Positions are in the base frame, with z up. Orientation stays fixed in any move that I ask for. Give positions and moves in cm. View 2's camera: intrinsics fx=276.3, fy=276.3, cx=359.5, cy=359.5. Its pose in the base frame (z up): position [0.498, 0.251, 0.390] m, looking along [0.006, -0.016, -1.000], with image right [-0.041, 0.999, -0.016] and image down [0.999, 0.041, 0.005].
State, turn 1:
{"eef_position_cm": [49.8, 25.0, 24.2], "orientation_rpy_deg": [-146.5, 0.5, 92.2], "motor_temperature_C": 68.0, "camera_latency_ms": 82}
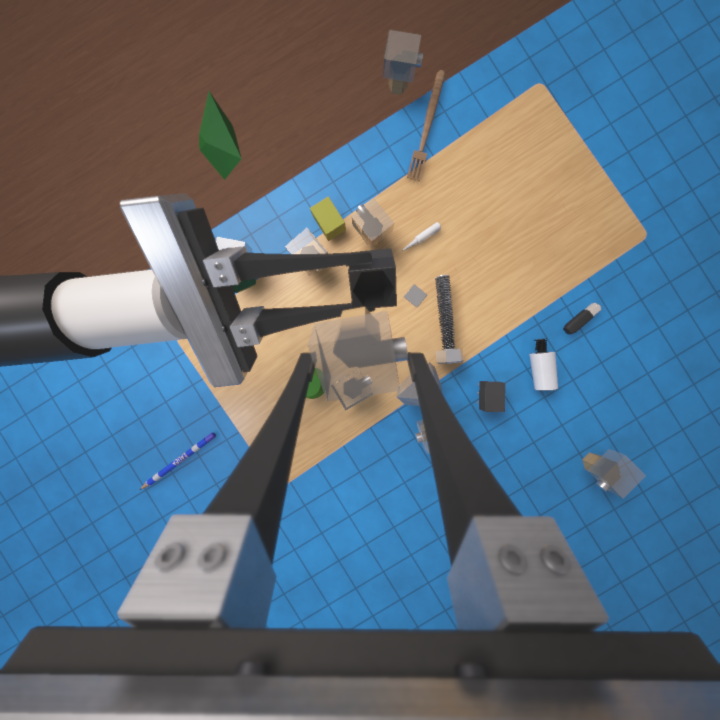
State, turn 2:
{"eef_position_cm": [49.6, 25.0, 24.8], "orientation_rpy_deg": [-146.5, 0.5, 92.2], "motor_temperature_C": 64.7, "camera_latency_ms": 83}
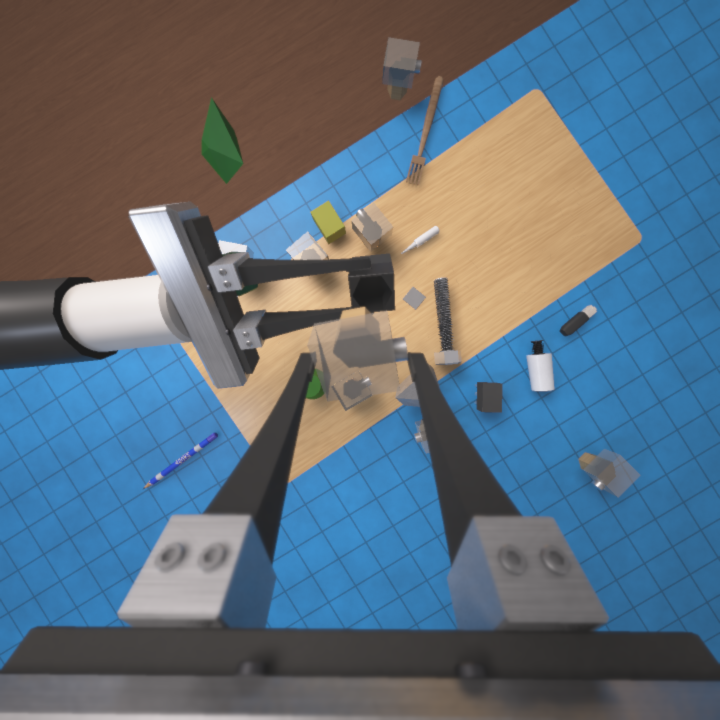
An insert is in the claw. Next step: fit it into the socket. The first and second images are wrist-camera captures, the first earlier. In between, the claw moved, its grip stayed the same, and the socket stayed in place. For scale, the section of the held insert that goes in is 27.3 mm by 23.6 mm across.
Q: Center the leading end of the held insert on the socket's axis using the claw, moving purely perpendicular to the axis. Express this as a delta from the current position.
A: [-0.8, 0.9, 0.5]
